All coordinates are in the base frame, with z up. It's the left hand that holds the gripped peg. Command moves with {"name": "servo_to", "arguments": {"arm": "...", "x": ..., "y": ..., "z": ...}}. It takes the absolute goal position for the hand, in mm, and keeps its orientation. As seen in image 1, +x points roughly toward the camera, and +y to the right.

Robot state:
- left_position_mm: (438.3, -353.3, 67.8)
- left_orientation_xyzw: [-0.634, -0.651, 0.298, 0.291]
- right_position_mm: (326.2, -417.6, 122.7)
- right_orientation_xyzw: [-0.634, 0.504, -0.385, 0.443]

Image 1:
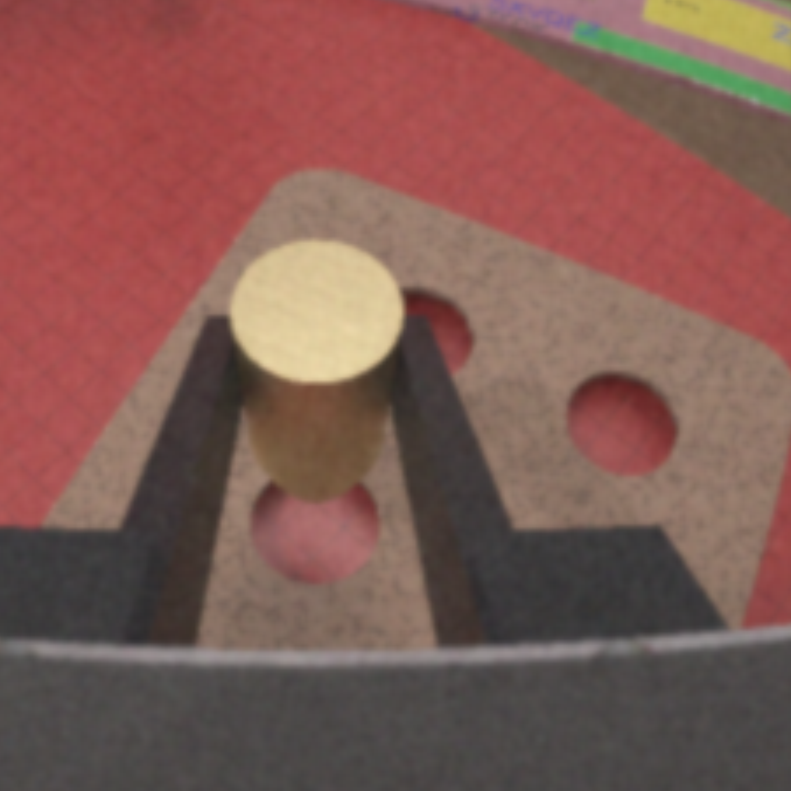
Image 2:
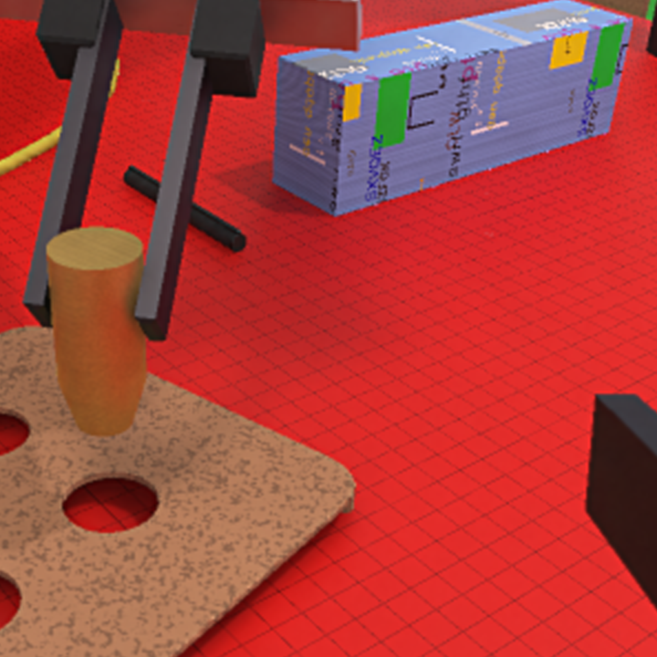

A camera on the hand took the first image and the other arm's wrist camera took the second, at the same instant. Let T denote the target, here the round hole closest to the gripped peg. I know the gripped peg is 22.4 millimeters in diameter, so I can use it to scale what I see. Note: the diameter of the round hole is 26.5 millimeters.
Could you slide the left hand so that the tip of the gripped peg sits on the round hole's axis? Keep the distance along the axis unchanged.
{"name": "servo_to", "arguments": {"arm": "left", "x": 438.6, "y": -353.5, "z": 67.8}}
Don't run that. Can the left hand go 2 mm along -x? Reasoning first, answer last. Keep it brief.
Now at (438.3, -353.3, 67.8)
Move by (-2.0, 0.0, 0.0)
x: 438.3 - 2.0 = 436.3
y: -353.3 + 0.0 = -353.3
z: 67.8 + 0.0 = 67.8
So: {"name": "servo_to", "arguments": {"arm": "left", "x": 436.3, "y": -353.3, "z": 67.8}}
